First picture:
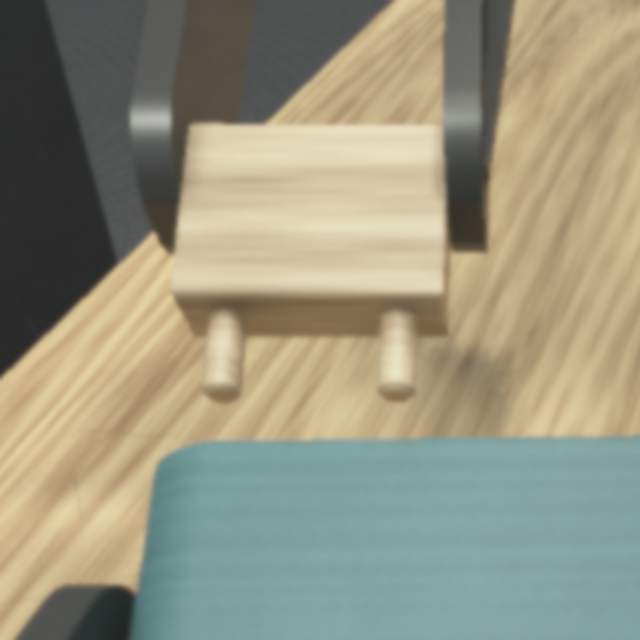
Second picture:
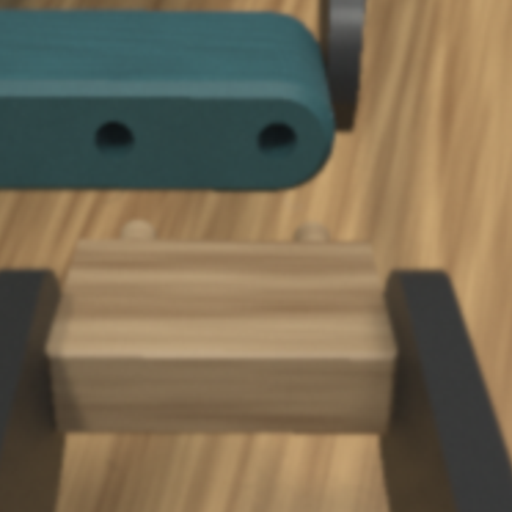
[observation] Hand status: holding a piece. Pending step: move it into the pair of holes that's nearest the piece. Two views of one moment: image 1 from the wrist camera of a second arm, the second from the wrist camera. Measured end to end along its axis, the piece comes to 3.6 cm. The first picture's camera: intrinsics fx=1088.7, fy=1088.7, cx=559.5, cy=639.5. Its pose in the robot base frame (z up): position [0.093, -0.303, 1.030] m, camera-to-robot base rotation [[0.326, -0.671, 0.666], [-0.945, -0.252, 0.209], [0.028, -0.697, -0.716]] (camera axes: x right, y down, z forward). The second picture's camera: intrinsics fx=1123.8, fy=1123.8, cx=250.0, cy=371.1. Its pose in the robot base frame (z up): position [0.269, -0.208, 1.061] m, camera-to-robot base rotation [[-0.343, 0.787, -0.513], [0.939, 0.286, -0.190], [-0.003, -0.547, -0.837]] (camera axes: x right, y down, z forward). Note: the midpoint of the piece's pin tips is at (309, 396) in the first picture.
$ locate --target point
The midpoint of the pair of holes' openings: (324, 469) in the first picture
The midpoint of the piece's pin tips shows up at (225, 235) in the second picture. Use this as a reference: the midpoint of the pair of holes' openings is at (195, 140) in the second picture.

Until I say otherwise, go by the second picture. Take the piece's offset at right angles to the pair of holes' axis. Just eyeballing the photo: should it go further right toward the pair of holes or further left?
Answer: It should go further left.
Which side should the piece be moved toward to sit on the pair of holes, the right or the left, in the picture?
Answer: left
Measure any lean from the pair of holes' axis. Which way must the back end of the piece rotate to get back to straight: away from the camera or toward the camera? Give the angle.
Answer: Away from the camera, 5°
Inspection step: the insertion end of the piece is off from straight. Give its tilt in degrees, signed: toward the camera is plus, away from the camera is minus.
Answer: -5°
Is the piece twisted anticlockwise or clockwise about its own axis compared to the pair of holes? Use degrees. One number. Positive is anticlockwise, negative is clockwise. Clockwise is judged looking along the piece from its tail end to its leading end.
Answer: 0
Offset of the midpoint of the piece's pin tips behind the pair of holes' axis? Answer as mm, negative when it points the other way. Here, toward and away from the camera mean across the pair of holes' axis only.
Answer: 6
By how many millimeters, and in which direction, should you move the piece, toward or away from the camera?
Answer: 6 mm toward the camera
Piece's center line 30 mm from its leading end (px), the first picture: (322, 187)
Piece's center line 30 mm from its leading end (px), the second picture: (222, 362)
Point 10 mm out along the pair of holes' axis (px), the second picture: (194, 175)
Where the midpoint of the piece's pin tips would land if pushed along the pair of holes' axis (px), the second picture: (225, 183)
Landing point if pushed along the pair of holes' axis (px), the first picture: (301, 498)
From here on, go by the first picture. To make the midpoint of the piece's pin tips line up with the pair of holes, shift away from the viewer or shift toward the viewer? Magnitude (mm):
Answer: Toward, 7 mm
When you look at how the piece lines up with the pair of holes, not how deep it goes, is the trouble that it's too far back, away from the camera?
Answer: Yes
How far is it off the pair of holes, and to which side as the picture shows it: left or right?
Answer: 2 mm to the left
